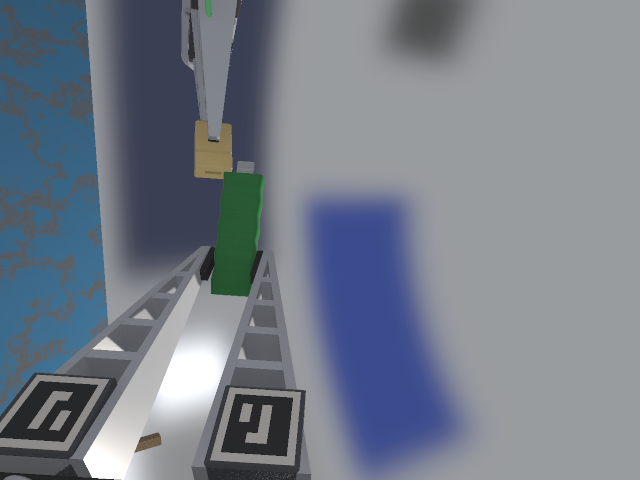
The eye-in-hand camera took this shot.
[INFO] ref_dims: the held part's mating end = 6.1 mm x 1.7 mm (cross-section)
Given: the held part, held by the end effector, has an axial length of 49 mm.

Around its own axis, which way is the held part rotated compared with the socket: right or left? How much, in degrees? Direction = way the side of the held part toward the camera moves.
Hard to tell from this view: somewhere between 36° left and 8° left. I'd look again from closer, or from another side.

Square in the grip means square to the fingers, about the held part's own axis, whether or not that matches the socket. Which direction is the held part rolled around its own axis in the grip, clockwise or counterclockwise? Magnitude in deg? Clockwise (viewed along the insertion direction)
Can't tell exactly from this view: somewhere between 11° clockwise and 17° counterclockwise. I'd look again from closer, or from another side.

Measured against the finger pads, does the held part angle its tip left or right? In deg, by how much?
0°

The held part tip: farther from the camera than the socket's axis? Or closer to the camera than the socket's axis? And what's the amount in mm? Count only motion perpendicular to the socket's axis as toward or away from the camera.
closer, 31 mm

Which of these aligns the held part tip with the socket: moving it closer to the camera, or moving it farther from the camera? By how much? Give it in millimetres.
farther, 31 mm

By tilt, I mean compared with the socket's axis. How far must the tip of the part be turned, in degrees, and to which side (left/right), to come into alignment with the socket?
7 degrees, left

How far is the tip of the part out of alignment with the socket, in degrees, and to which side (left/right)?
7 degrees, right

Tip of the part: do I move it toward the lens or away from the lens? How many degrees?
Away from the lens, 10°
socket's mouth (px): (213, 172)
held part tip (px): (246, 162)
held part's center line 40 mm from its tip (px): (234, 269)
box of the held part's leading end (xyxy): [237, 160, 254, 163]
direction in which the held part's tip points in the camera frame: [0.07, -0.98, 0.18]
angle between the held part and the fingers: 47°
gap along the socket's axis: 12 mm
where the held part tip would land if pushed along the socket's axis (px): (245, 135)
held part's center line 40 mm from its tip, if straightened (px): (249, 266)
